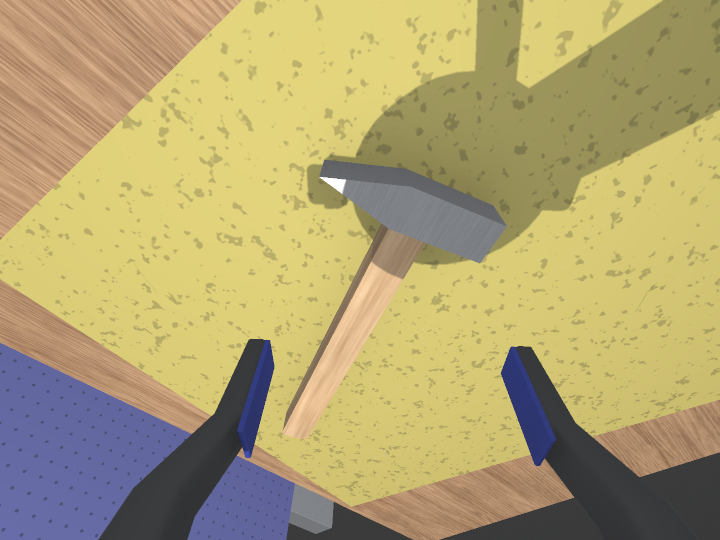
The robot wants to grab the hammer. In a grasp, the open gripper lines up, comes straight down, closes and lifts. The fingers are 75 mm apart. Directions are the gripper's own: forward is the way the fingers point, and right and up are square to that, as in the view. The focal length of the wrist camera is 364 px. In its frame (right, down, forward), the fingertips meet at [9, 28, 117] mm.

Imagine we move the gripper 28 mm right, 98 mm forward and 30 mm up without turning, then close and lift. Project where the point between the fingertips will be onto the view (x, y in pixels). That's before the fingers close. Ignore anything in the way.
[439, 163]

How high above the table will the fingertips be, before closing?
5 mm

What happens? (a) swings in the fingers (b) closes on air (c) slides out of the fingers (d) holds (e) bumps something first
e

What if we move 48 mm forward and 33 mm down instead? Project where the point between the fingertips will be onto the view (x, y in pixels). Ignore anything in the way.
[379, 327]

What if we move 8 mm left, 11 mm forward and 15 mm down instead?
[364, 361]

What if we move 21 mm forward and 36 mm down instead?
[380, 377]

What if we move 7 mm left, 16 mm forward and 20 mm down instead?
[366, 357]
